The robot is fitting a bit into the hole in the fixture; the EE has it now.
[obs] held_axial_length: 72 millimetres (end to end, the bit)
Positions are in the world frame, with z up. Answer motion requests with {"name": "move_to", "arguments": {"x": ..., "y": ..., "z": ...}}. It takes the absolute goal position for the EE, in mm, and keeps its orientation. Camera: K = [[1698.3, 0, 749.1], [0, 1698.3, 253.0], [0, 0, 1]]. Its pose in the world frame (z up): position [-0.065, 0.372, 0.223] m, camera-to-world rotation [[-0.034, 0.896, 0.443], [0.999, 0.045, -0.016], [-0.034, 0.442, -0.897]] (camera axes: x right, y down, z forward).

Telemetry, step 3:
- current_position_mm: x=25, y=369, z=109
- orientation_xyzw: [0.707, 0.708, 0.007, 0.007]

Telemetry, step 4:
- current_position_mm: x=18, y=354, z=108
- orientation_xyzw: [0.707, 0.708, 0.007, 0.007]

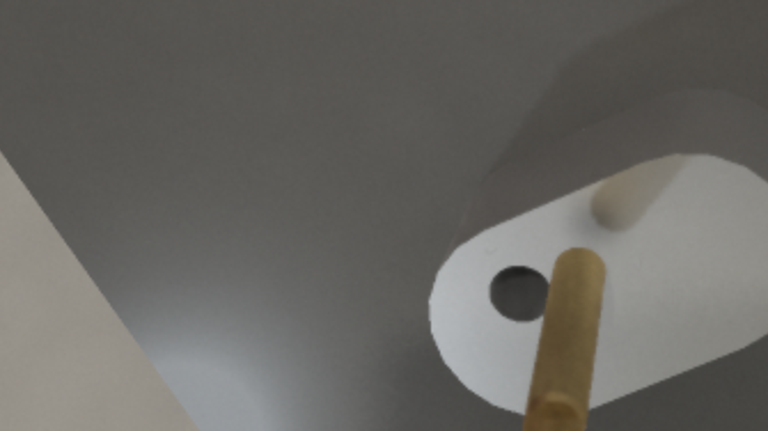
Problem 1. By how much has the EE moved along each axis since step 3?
x=-7, y=-15, z=-1

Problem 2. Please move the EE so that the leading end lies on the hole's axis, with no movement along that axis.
{"name": "move_to", "arguments": {"x": 24, "y": 347, "z": 108}}

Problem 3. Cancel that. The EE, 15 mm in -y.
{"name": "move_to", "arguments": {"x": 18, "y": 339, "z": 108}}
